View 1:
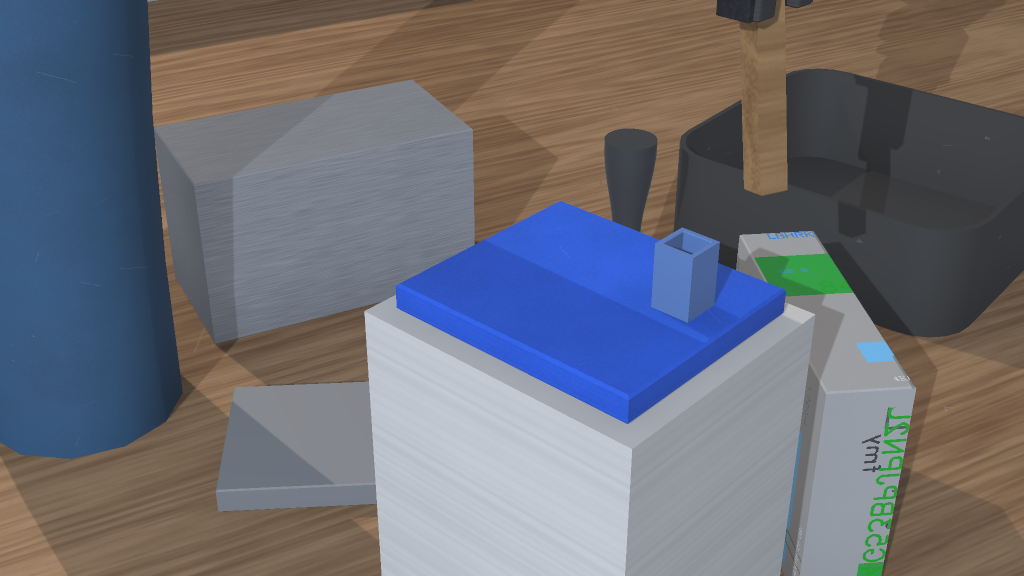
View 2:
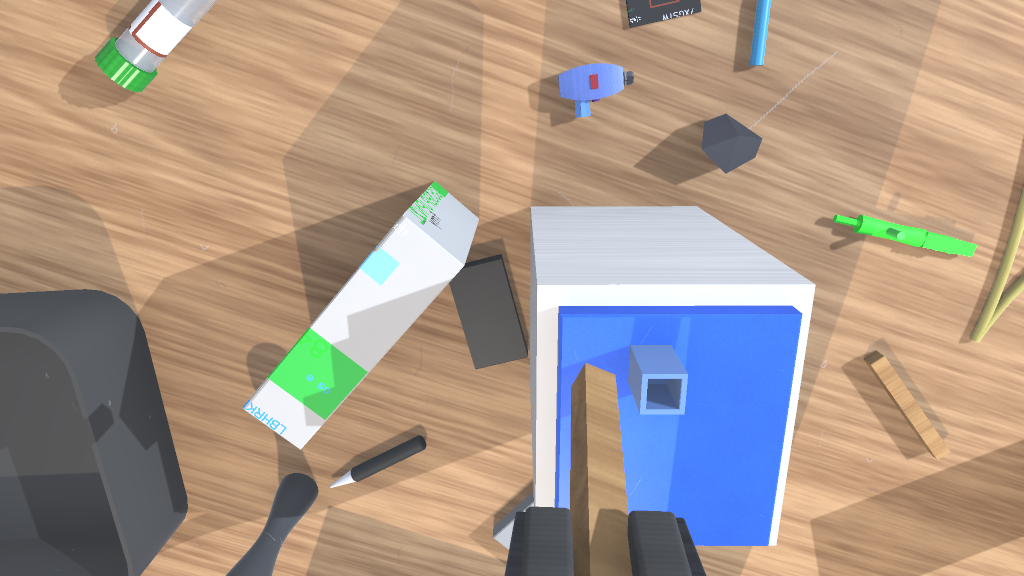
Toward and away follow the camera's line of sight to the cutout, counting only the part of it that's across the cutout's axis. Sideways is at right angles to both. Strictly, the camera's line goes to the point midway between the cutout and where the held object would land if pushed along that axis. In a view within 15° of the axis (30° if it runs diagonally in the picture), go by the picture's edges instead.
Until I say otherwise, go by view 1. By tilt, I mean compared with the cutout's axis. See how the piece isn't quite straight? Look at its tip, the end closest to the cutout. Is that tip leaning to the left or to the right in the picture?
Right
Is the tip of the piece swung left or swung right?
It's swung right.
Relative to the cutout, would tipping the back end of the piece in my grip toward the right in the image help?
Yes
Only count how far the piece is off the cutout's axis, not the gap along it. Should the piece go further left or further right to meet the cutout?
left
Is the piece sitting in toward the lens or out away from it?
out
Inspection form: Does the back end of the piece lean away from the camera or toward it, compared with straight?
The back end leans 9° away from the camera.
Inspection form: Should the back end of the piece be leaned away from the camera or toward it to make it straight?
The back end should be leaned 9° toward the camera.
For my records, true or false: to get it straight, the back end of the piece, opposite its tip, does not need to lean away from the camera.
True
